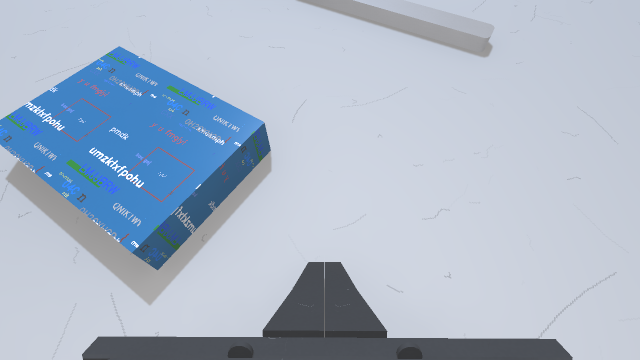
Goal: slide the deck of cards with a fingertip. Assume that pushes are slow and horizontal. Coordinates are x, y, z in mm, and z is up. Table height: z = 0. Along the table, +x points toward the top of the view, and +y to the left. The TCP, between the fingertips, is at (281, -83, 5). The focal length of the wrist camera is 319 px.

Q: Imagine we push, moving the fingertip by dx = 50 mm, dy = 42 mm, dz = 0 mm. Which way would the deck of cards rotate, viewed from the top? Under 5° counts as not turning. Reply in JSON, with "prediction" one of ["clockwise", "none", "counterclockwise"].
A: {"prediction": "counterclockwise"}

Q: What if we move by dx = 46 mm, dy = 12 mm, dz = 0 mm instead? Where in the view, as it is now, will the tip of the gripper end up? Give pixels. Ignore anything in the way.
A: (296, 161)
